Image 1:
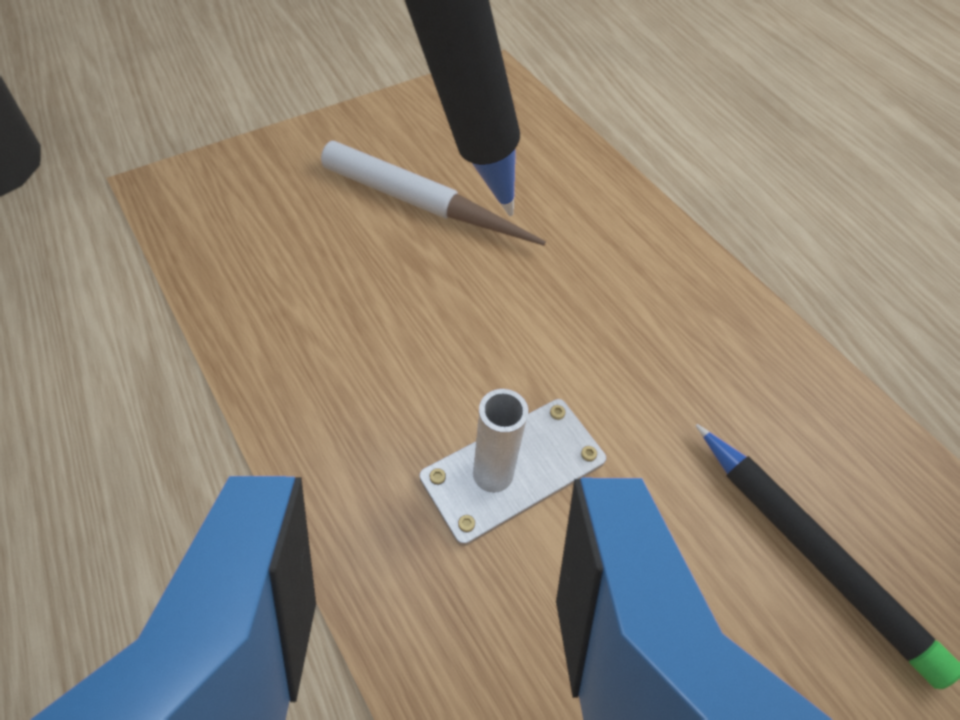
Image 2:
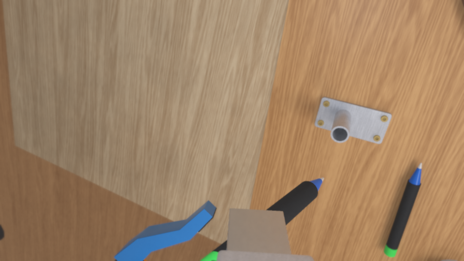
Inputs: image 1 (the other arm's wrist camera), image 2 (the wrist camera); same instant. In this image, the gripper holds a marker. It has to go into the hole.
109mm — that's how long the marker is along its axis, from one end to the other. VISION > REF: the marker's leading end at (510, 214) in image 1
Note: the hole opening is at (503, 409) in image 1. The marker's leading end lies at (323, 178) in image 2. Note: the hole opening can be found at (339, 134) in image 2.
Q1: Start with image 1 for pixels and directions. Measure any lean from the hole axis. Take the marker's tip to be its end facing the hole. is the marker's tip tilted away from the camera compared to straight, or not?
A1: yes
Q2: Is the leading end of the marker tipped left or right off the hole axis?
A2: right
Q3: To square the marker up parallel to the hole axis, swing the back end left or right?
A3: right
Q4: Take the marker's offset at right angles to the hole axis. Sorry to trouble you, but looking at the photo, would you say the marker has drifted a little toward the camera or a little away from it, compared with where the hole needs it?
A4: toward
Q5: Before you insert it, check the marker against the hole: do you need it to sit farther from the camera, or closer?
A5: Farther
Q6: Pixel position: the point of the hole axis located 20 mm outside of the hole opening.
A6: (509, 374)
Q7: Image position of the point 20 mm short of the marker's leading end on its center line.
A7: (489, 142)
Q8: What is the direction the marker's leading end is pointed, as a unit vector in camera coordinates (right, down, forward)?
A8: [0.23, 0.43, 0.87]
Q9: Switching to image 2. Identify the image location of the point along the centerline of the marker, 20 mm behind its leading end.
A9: (308, 190)
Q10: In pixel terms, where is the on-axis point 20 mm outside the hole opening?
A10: (338, 143)
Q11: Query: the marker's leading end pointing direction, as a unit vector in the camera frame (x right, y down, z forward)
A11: [0.61, -0.22, 0.76]
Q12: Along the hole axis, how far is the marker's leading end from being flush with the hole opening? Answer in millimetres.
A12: 81 mm
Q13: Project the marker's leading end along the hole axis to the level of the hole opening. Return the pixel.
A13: (333, 131)
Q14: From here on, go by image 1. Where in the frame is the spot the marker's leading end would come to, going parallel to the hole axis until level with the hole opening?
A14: (486, 414)
